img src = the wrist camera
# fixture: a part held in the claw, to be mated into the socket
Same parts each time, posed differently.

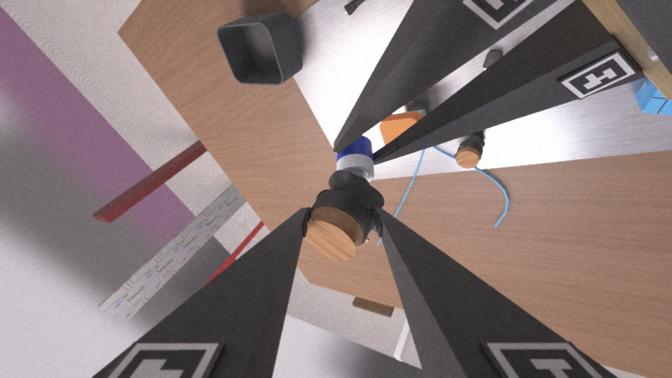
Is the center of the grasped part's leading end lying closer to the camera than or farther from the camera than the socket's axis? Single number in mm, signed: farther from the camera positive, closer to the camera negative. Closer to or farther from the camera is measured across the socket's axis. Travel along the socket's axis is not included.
1.7

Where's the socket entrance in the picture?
(355, 176)

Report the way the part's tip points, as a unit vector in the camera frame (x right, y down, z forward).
[0.41, -0.64, 0.65]

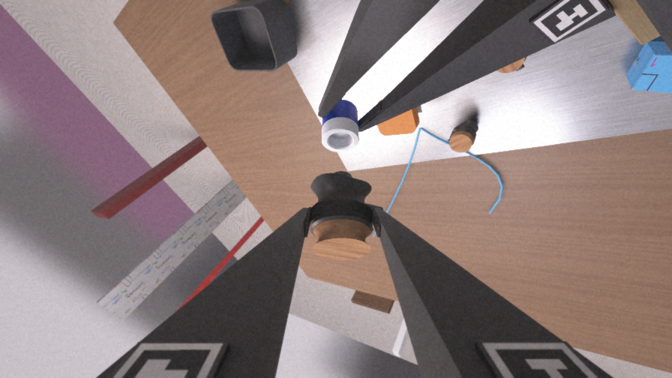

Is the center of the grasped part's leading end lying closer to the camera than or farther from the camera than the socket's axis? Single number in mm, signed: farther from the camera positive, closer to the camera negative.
7.1

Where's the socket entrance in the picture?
(340, 141)

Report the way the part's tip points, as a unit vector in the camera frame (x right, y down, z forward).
[0.01, -0.83, 0.56]

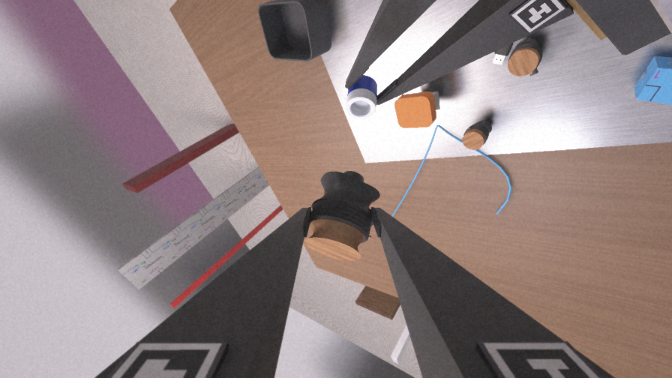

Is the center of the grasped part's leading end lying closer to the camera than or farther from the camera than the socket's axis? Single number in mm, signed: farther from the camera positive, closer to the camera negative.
-12.7

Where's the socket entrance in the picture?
(360, 109)

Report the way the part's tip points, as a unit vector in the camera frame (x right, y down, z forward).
[0.26, -0.84, 0.48]
